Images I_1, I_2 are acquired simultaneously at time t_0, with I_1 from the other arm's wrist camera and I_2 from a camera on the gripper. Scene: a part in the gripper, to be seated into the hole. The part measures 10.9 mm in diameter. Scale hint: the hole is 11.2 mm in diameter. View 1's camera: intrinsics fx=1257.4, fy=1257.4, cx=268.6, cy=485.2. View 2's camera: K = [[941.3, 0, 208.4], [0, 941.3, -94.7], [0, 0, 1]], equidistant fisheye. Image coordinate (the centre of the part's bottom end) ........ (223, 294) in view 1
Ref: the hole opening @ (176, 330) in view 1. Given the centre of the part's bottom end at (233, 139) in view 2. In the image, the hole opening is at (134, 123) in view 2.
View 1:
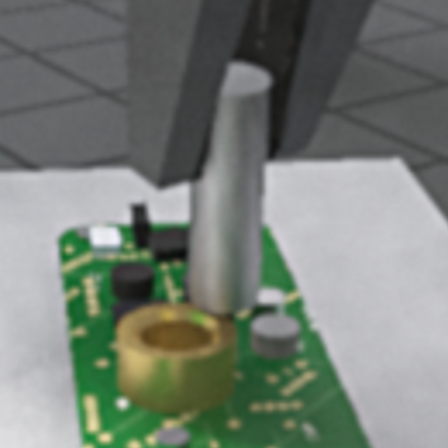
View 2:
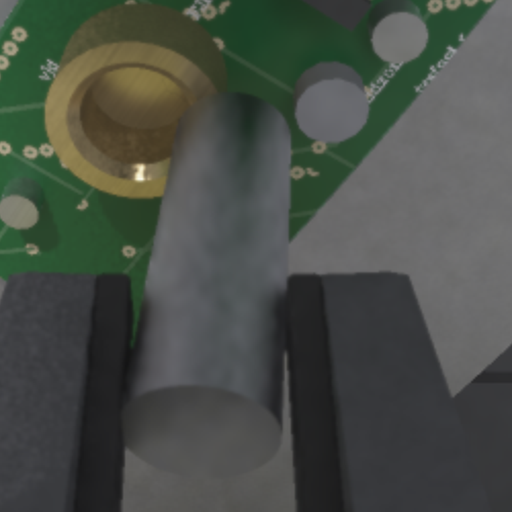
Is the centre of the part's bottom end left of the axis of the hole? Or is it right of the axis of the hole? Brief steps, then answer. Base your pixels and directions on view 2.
Tip at (233, 139), hole at (134, 123)
Gap along the axis ≈ 2.7 mm
Pushed straight in, it lands at (233, 125)
Its miss has a component of 98.5 px right
Scale that way ≈ 10.29 px/mm
Offset = 98.5 / 10.29 = 9.6 mm
Final answer: Right
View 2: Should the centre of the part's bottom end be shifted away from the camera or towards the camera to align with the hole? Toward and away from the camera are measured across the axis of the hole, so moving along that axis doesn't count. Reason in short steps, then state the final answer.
View 2: tip at (233, 139), hole at (134, 123)
View 1: tip at (223, 294), hole at (176, 330)
Let g be the gap along the axis, d the offset away from view 2's camera, and s the offset to the right in view 2
s ≈ 9.6 mm
In view 2 it looks -0.3 mm out along the axis: 0.52 g + 0.85 d - 0.09 s = -0.3
In view 1 it looks 5.4 mm out along the axis: 0.88 g - 0.38 d + 0.27 s = 5.4
Solving: g = 2.8 mm, d = -1.0 mm
Final answer: Away
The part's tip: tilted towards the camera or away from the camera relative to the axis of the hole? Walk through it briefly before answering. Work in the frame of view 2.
If it were straight, the part would be seen about 32° from end-on
It's seen about 36° from end-on
Its back end leans 36 - 32 = 4° away from the camera, so its tip points towards the camera
Final answer: Towards
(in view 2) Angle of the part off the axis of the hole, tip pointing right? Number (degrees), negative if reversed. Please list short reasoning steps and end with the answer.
Tip at (233, 139)
30 mm back along its center line: (205, 386)
If it were straight, that would be at (229, 365)
The difference has a component of 20.2 px left
At about 14.6 px/mm, that's 20.2 / 14.6 = 1.4 mm
Its back end leans asin(1.4 / 30) = 3° that way, so its tip points right
Final answer: 3
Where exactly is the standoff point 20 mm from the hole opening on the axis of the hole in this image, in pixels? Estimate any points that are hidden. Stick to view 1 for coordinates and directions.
(175, 204)
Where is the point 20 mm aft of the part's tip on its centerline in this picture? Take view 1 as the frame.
(227, 175)
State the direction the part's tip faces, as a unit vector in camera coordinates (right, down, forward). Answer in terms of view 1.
[-0.05, 0.76, 0.65]
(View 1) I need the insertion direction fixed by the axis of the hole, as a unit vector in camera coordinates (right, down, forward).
[-0.03, 0.82, 0.57]
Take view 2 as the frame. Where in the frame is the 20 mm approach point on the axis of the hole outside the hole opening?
(109, 249)
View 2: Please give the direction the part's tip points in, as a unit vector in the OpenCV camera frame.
[0.09, -0.37, 0.92]
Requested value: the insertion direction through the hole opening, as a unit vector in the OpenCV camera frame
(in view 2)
[0.03, -0.30, 0.95]
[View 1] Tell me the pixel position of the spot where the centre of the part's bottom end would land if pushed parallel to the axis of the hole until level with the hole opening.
(223, 311)
